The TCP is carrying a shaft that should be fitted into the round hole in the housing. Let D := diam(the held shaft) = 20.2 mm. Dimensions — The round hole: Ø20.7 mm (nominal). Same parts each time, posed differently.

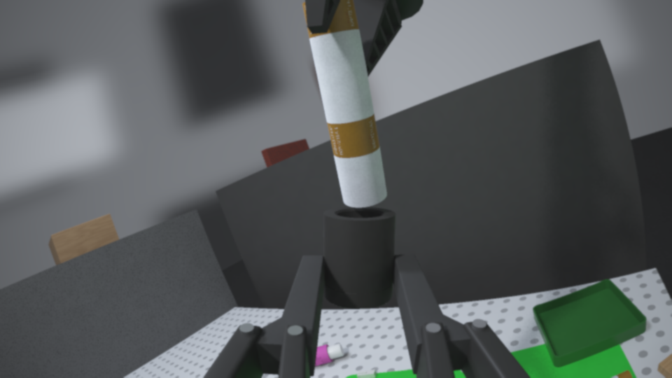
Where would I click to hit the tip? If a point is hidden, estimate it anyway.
(365, 196)
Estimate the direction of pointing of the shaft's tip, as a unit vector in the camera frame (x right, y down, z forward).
[0.19, 0.90, 0.40]

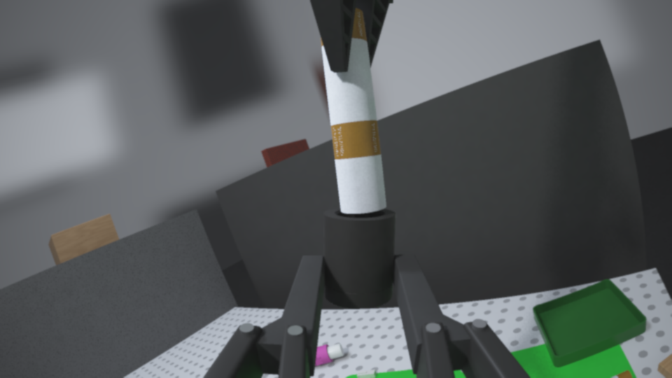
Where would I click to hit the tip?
(363, 208)
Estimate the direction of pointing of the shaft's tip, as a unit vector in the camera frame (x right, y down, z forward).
[0.12, 0.99, 0.12]

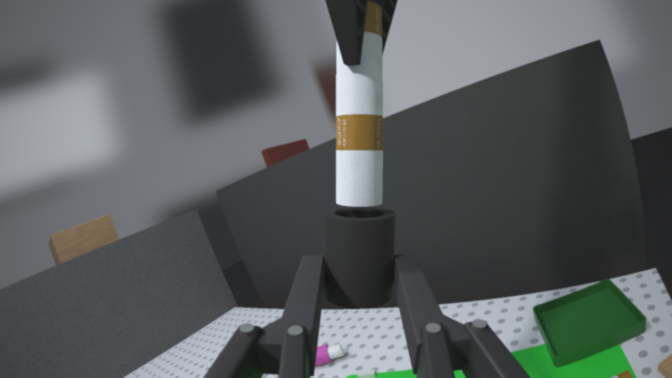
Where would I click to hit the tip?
(359, 202)
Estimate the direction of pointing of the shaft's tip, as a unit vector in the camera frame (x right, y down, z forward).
[0.00, 0.99, 0.12]

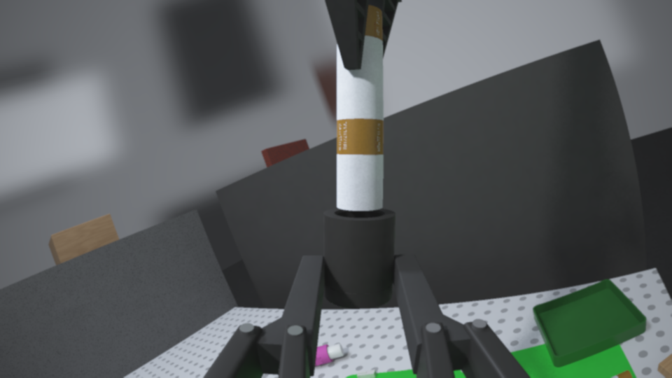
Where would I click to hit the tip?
(359, 206)
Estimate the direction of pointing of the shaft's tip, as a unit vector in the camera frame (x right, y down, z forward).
[0.00, 0.99, 0.12]

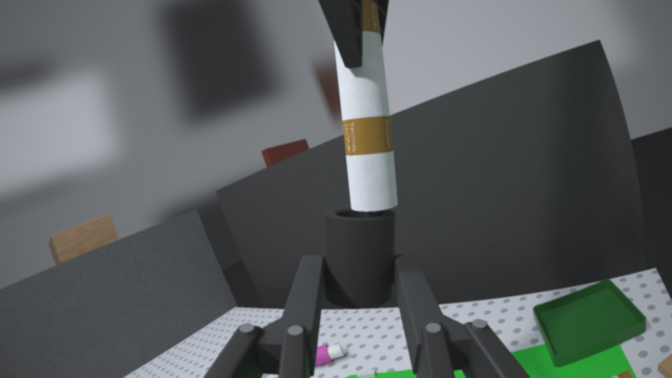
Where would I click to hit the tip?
(374, 205)
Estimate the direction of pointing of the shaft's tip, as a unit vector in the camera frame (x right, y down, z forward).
[0.10, 0.98, 0.15]

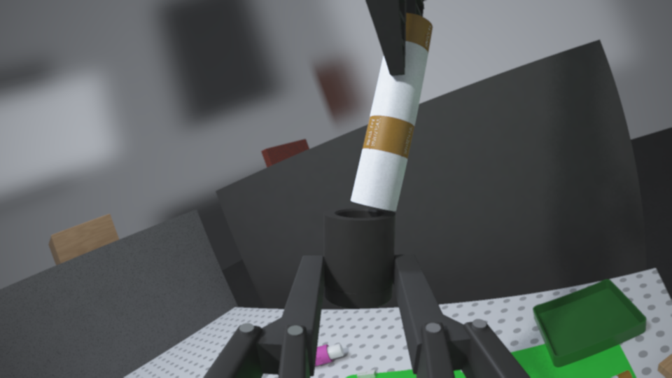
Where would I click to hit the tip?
(373, 205)
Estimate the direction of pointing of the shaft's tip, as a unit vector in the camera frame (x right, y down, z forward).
[-0.22, 0.97, 0.01]
